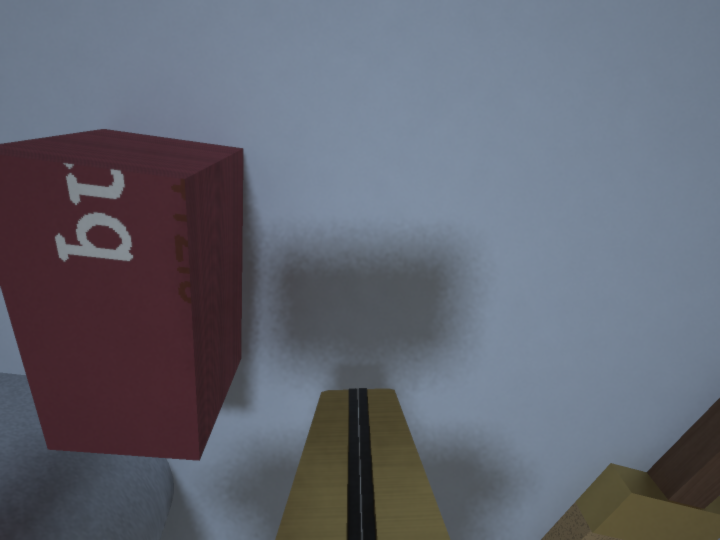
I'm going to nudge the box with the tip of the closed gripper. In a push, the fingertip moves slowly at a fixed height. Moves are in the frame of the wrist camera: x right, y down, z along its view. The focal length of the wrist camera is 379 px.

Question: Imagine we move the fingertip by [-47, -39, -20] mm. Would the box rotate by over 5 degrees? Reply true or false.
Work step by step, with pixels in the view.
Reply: The push goes from [358, 398] to [126, 237].
In the view, it goes mostly left.
The center of mass is at [150, 291]. Projected to the push's height, it's at [124, 317].
The push's line passes above the center of mass.
Pushing left, above the center of mass, turns it counterclockwise.
Answer: true

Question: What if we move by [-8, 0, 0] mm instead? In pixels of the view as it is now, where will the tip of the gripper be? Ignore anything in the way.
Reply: [328, 397]

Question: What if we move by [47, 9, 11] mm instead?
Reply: [526, 418]

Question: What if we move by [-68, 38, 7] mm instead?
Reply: [108, 528]
